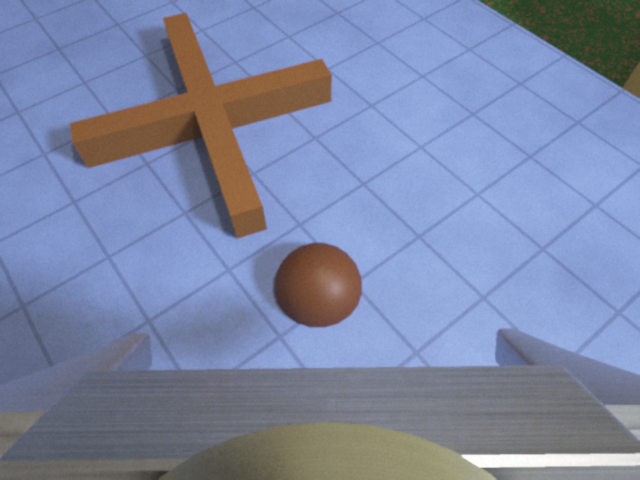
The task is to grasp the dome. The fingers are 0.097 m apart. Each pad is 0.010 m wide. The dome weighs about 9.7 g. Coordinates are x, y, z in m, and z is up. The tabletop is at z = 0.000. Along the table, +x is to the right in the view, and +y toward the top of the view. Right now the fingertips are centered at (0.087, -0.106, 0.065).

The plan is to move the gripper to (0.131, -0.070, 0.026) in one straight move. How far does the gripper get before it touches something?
All the way

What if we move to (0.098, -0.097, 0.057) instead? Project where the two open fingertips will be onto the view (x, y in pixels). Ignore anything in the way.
(198, 328) and (517, 324)

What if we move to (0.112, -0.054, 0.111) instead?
(231, 92) and (609, 87)
